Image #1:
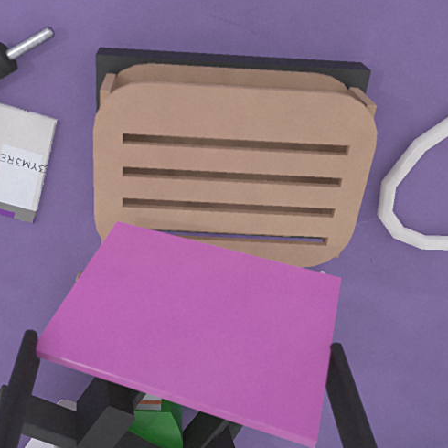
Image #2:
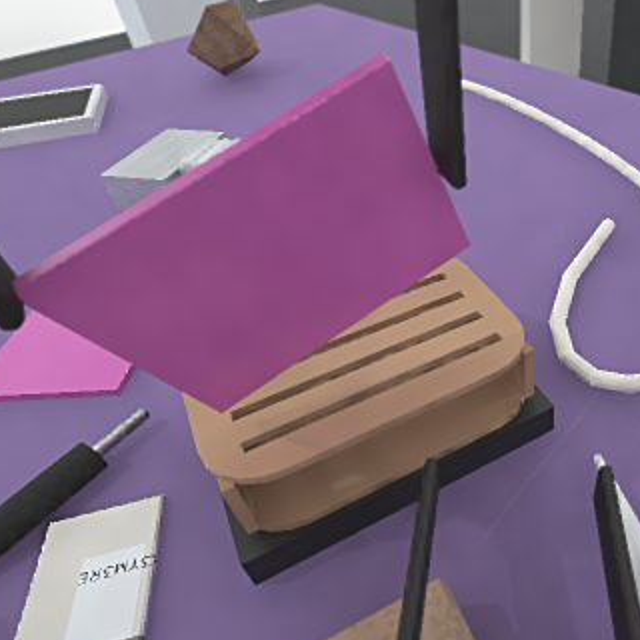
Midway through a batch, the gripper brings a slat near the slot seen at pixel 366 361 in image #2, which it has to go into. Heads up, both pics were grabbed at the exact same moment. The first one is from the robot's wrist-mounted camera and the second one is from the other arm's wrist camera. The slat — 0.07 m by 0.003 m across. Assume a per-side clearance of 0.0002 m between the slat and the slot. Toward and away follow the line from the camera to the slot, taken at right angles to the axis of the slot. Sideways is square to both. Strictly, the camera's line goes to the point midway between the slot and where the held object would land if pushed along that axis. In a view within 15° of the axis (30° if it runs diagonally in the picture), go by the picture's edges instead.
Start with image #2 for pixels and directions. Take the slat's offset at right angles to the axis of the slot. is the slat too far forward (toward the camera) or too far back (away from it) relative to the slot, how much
too far forward, 5.5 mm
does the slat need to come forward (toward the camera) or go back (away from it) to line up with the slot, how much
back, 5.5 mm
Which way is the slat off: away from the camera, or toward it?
toward
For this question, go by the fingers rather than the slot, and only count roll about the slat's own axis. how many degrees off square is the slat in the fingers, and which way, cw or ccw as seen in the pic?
1.8° ccw
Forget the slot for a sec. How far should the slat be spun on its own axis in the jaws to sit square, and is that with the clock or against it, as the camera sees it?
1.8 degrees with the clock
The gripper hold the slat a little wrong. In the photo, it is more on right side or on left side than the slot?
Left side
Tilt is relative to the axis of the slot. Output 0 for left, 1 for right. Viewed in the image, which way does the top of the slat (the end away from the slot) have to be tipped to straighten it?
1
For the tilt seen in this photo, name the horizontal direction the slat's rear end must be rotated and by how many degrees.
Right, 16.3°
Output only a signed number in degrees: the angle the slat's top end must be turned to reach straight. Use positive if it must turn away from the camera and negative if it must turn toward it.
14.1
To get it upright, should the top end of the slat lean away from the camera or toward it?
away
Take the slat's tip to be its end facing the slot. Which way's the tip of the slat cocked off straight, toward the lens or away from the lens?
Away
